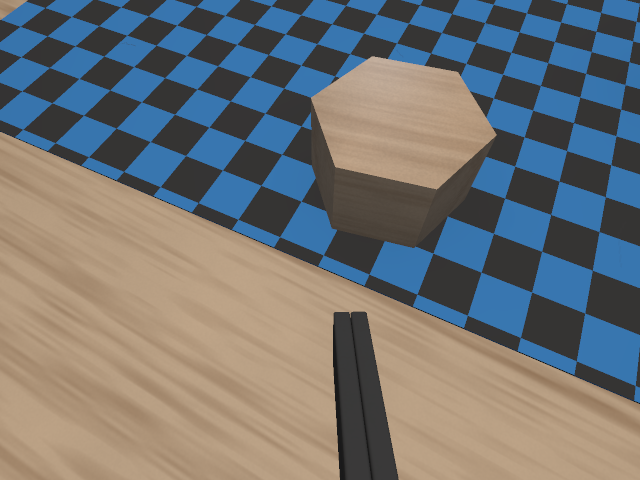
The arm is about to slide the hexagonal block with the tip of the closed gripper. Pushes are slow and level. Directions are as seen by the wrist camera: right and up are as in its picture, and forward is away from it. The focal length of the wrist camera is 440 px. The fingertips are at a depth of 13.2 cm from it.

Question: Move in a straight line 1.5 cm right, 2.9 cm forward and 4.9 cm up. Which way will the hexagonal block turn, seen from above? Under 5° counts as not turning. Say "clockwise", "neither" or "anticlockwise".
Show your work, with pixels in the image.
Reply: The push goes from (349, 334) to (384, 183).
In the image, it goes mostly up.
The center of mass is at (393, 152). Projected to the push's height, it's at (390, 165).
The push's line passes through the center of mass.
Pushing up, through the center of mass, slides it with almost no turn.
Answer: neither
